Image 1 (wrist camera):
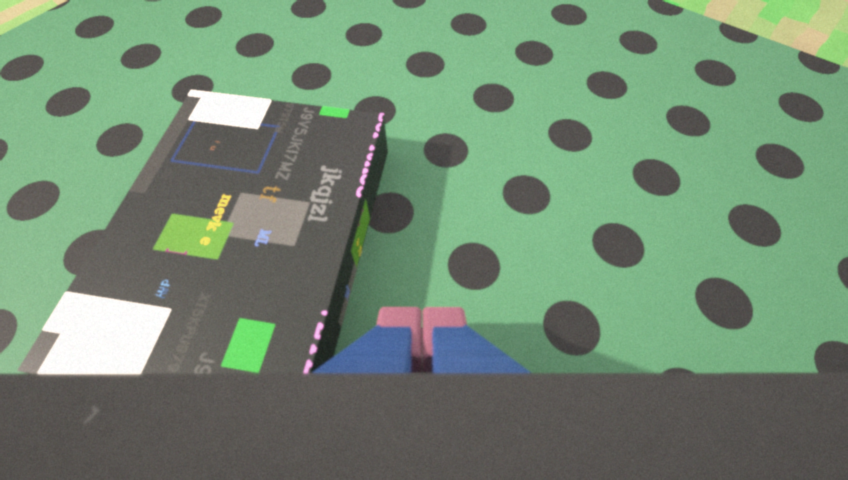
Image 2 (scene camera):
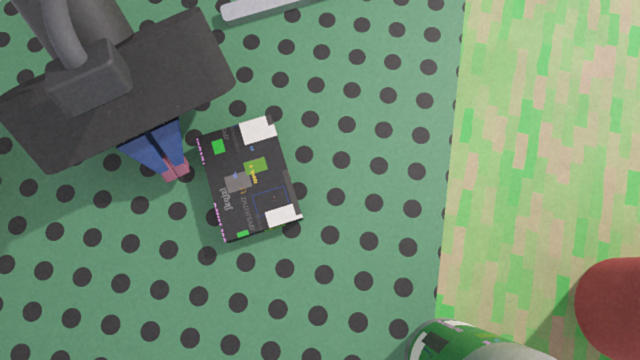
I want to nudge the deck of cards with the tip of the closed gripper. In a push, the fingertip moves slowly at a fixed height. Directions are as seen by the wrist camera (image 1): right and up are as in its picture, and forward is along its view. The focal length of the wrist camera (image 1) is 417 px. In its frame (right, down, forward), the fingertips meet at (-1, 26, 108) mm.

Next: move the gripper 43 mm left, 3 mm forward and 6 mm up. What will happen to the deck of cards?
It slides, and turns clockwise by about 20° (seen from above).

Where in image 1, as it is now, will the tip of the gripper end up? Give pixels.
(262, 315)

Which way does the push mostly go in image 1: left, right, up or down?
left

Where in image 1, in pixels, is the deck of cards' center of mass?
(244, 236)

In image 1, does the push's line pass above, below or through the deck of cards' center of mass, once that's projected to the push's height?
Below it
